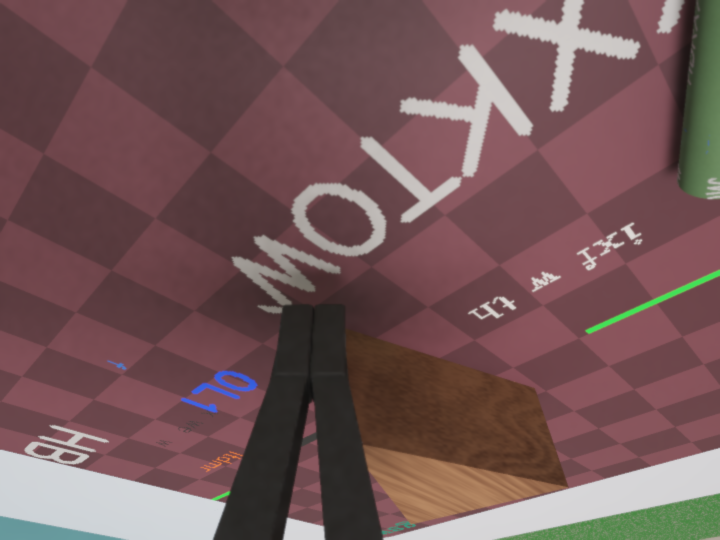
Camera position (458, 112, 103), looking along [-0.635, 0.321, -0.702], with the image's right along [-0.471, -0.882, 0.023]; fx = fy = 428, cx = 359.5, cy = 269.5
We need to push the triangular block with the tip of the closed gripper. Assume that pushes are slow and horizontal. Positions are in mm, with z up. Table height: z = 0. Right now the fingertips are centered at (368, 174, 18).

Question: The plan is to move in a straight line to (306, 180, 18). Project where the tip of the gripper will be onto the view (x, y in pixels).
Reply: (383, 405)

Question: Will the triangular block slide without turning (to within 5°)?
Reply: No.

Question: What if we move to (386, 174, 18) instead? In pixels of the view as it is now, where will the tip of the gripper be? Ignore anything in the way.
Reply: (281, 287)

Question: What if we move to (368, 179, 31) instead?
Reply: (299, 361)

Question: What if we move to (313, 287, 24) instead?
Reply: (174, 466)
